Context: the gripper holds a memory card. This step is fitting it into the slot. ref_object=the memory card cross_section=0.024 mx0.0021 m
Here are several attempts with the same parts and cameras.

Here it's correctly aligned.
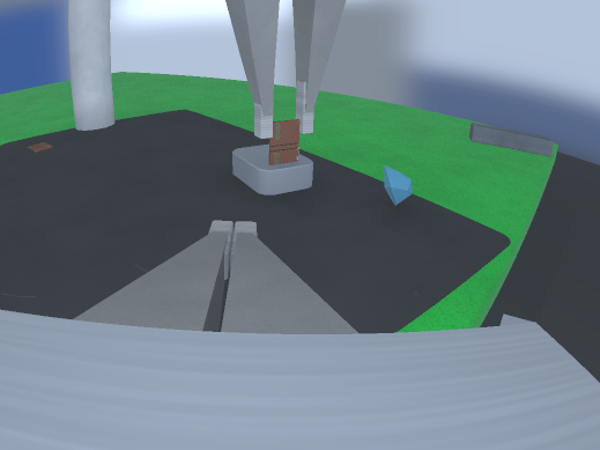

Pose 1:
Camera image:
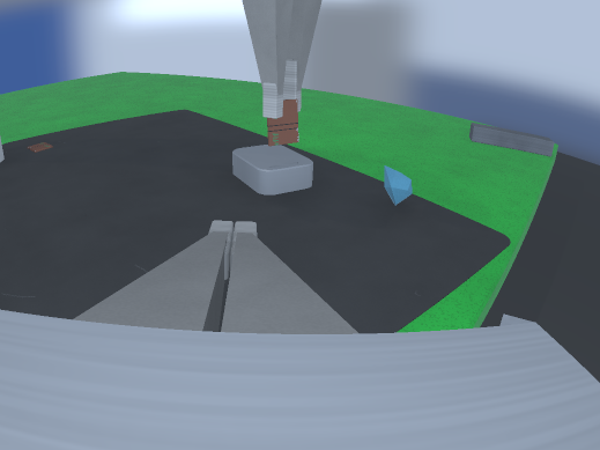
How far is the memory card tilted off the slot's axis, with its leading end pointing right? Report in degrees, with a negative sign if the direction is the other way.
3
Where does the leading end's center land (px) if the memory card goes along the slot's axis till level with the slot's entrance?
(283, 165)

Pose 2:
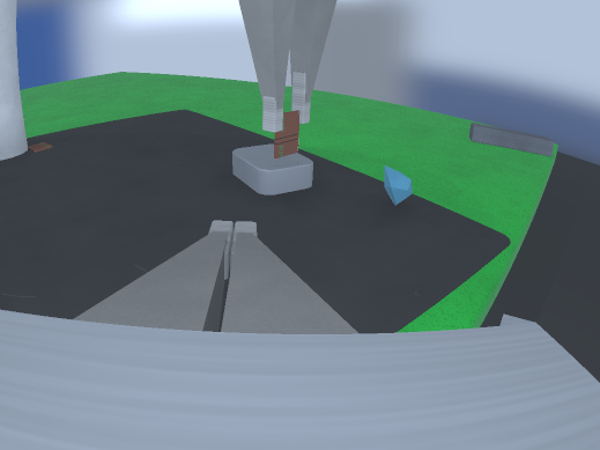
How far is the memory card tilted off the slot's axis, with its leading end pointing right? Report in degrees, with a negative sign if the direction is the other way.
0
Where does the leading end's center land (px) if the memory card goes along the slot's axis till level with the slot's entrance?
(286, 165)

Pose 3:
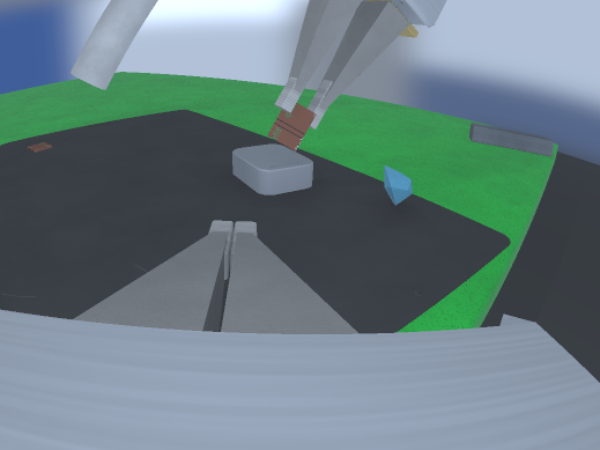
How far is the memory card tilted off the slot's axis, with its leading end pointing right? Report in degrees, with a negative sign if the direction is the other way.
-28
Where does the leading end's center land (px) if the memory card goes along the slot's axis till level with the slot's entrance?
(280, 163)

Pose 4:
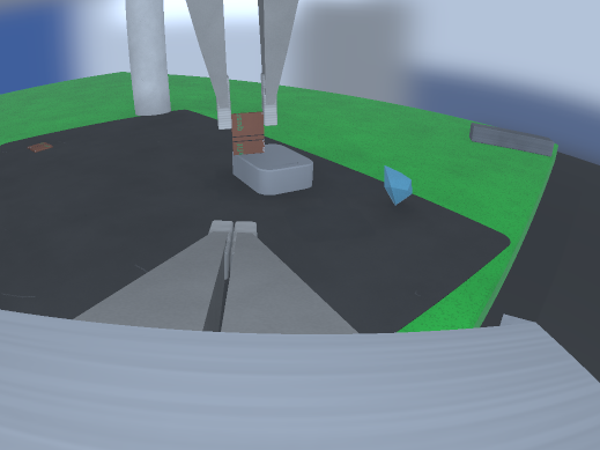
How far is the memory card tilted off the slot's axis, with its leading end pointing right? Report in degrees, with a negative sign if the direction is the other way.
2
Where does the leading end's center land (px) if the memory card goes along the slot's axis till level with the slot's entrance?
(249, 159)

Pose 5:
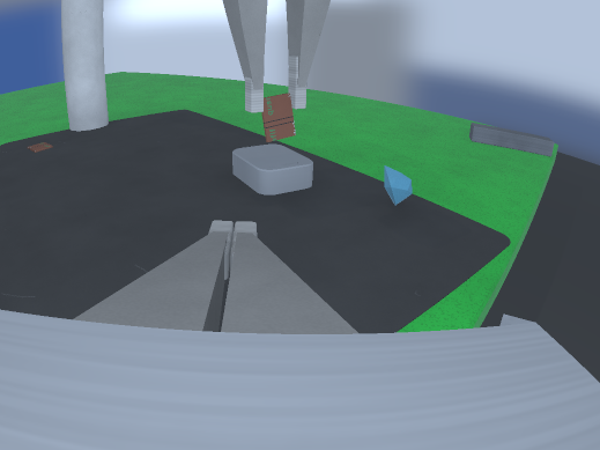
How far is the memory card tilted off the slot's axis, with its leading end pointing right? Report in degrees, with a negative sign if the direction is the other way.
9
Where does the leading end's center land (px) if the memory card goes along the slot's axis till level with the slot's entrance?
(280, 164)

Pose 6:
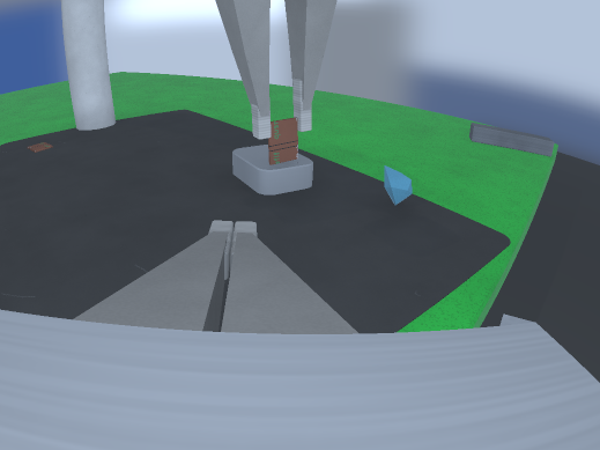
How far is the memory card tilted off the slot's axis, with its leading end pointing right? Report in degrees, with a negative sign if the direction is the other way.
3
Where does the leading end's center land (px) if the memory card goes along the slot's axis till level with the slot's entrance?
(283, 164)

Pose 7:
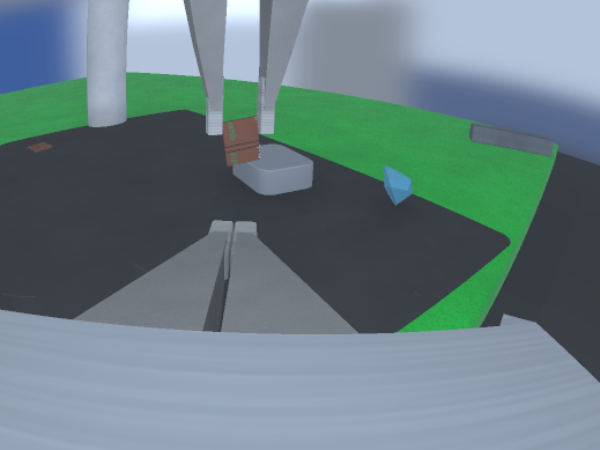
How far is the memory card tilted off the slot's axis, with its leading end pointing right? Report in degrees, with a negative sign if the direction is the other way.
5
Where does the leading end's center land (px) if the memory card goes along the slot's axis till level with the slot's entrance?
(244, 172)
